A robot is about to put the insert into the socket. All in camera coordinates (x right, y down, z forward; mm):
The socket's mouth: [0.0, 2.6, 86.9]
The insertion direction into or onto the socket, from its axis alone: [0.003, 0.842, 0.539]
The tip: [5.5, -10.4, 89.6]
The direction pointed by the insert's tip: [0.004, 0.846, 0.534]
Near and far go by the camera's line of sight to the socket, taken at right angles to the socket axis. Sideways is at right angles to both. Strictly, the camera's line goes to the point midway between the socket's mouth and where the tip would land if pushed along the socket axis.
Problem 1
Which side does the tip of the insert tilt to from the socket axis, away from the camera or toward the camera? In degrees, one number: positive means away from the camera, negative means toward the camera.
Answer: 0
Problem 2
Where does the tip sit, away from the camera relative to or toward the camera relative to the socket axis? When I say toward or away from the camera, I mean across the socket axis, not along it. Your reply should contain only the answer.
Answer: Away
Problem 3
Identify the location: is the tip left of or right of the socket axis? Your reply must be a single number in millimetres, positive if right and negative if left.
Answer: 5
